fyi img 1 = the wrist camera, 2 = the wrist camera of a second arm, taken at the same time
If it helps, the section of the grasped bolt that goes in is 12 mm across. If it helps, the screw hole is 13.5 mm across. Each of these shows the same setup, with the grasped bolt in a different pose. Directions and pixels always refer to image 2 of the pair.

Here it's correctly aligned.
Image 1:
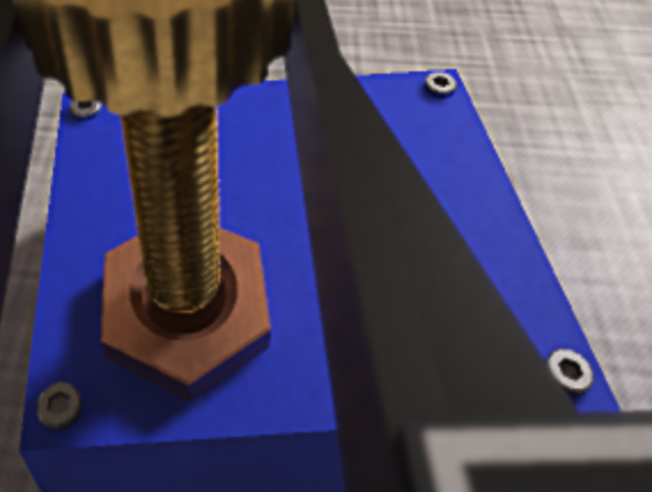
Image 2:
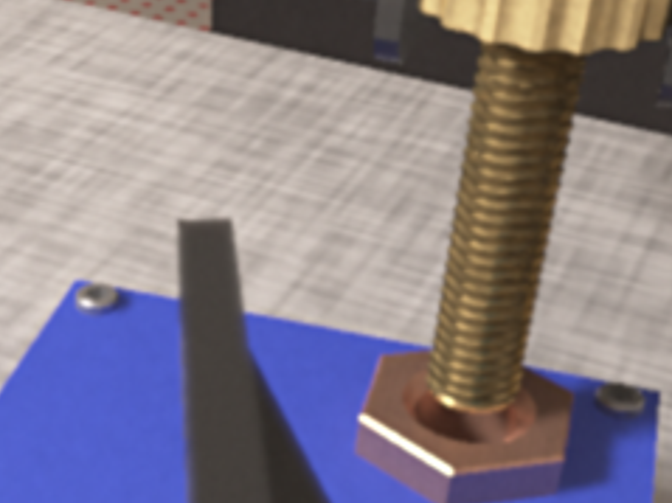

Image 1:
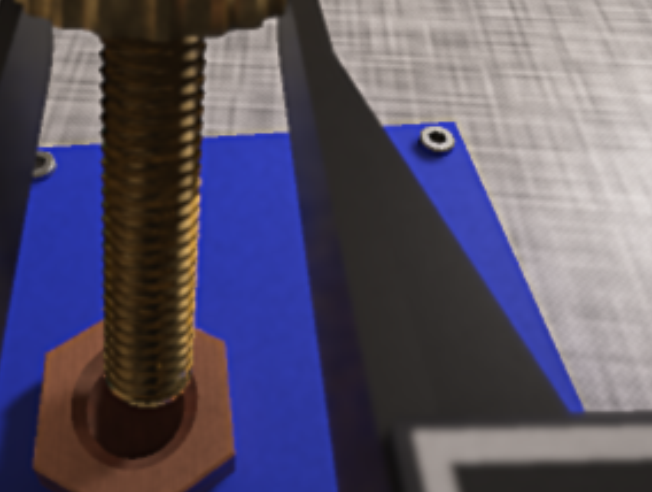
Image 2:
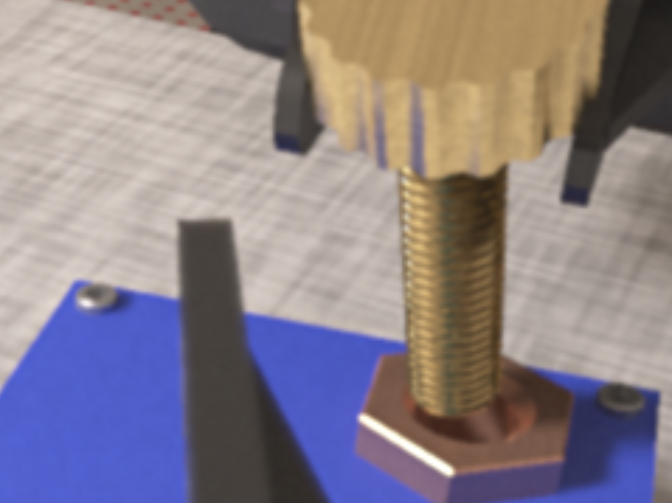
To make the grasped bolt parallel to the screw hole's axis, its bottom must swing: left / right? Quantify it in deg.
Left, 6°

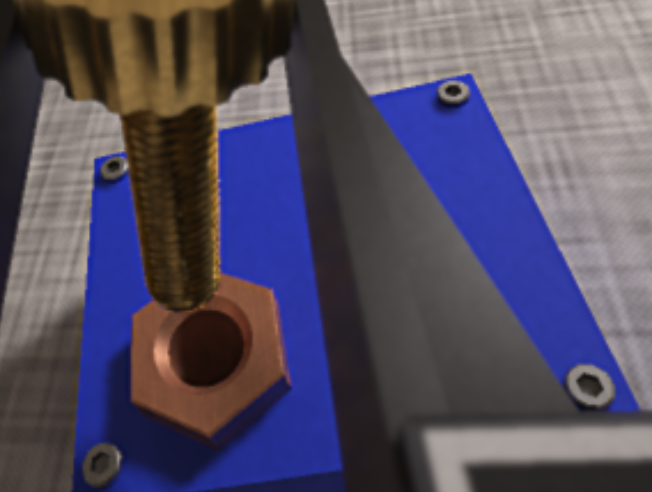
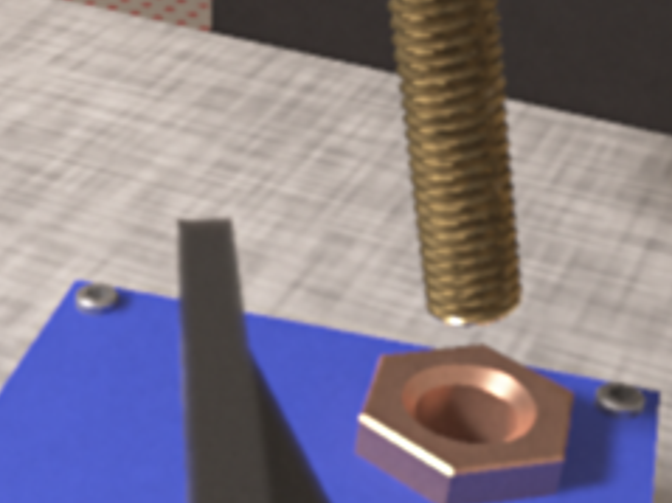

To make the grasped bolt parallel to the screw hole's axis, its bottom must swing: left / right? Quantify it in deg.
Left, 14°
